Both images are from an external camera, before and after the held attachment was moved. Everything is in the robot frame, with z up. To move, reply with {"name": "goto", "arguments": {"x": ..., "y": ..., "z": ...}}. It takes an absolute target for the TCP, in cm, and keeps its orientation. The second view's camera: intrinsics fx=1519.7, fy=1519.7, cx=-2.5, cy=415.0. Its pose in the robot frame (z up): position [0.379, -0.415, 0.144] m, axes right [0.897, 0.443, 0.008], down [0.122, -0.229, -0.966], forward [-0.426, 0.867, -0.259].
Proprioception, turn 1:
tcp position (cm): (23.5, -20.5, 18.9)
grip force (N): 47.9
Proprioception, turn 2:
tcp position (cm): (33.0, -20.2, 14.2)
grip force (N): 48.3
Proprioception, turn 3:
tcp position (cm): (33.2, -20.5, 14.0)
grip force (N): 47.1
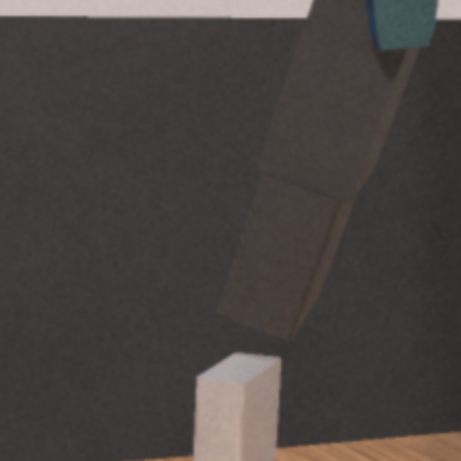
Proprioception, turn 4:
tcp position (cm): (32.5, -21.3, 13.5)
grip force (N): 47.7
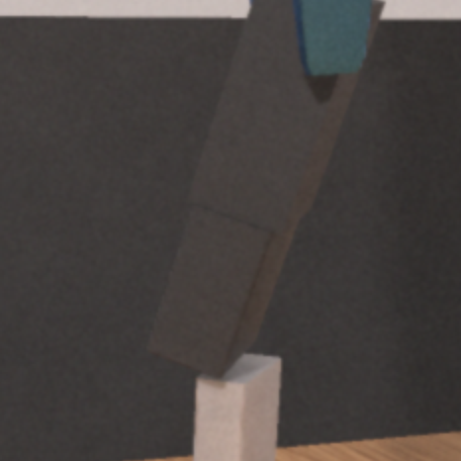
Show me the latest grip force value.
47.7 N

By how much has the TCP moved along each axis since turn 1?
(9.0, -0.8, -5.4)

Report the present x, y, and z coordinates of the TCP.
(32.5, -21.3, 13.5)

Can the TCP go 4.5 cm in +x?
{"name": "goto", "arguments": {"x": 37.0, "y": -21.3, "z": 13.5}}
